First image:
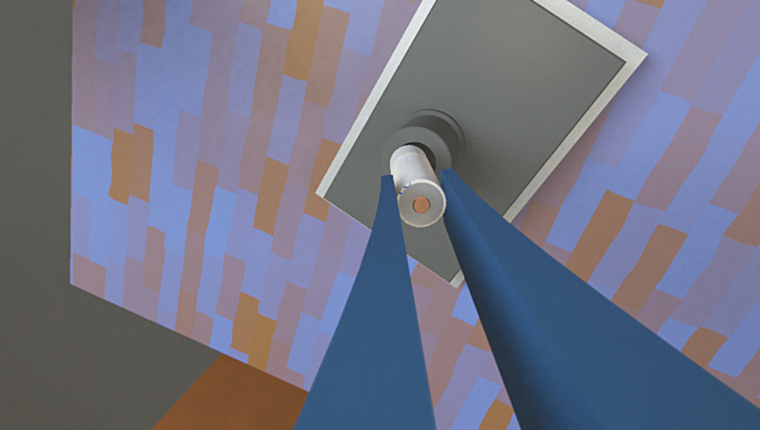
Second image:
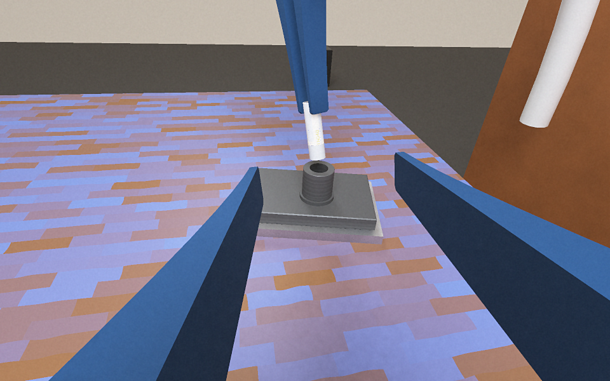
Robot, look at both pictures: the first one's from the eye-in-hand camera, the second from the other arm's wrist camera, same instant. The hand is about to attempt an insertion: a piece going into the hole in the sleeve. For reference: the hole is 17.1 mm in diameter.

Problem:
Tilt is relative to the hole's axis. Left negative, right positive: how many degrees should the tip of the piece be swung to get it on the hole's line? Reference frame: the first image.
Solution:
17°

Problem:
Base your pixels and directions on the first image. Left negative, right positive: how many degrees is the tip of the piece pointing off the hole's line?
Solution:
-17°

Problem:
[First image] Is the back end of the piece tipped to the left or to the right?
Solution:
right

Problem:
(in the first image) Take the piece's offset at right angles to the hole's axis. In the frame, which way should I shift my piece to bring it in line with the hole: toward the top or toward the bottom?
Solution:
bottom

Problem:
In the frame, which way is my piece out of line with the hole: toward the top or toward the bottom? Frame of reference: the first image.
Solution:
top

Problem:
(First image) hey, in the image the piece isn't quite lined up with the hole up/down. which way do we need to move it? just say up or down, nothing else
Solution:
down

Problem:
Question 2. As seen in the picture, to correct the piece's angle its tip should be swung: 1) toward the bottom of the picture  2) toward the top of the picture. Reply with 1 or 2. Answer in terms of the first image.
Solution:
2

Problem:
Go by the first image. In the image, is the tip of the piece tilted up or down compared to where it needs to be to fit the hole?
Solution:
down

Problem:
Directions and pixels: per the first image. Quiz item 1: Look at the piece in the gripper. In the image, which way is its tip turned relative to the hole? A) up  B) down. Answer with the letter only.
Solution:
B
